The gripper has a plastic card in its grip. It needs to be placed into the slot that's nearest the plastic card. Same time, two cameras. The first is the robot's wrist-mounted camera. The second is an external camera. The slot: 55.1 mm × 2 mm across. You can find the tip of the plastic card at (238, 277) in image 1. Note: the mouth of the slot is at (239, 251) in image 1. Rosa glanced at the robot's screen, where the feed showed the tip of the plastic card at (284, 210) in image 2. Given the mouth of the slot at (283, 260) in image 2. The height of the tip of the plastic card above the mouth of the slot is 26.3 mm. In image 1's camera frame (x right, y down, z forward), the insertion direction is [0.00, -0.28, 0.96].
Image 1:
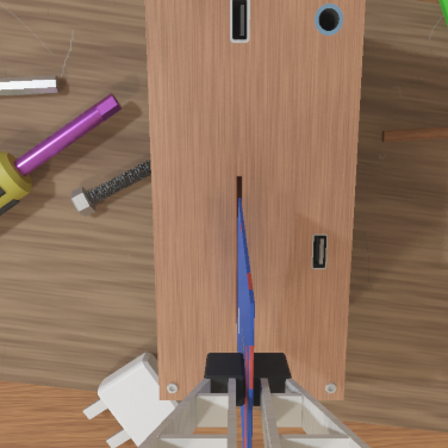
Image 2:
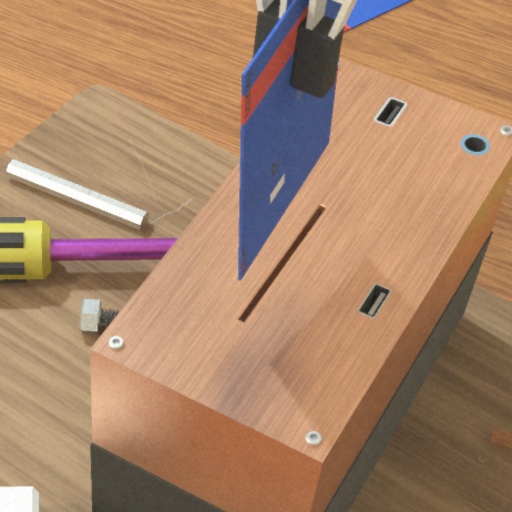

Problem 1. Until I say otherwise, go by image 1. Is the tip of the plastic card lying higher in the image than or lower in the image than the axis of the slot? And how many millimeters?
5.2 mm lower

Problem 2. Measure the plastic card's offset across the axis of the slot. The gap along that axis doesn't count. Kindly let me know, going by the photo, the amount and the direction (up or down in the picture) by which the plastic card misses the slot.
Down, 5.2 mm

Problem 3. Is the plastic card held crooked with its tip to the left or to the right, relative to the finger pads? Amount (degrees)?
1.0° left

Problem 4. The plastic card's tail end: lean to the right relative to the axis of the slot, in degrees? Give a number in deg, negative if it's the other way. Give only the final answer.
1.0

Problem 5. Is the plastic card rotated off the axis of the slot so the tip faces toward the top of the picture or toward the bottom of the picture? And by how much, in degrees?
10.5° up

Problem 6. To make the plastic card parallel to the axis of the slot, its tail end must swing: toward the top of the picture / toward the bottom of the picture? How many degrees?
10.5° up

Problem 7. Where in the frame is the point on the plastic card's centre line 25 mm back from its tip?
(241, 306)

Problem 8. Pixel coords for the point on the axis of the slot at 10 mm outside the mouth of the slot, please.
(239, 255)

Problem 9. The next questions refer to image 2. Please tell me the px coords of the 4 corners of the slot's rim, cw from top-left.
(319, 205), (325, 207), (244, 320), (238, 317)

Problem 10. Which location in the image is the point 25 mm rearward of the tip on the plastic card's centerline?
(288, 156)

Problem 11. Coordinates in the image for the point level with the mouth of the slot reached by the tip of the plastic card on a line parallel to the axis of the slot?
(274, 271)

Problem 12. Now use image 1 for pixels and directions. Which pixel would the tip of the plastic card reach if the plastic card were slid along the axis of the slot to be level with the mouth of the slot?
(238, 265)
